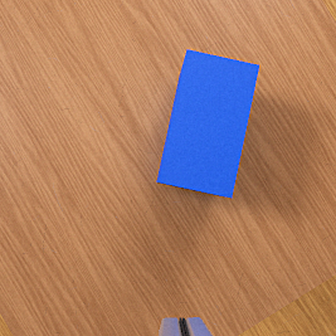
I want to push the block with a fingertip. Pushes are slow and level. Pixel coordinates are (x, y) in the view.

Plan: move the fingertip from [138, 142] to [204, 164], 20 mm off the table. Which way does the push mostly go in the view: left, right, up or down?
right

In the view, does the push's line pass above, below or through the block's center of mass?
Below it

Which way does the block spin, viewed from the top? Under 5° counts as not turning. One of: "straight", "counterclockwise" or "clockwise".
counterclockwise
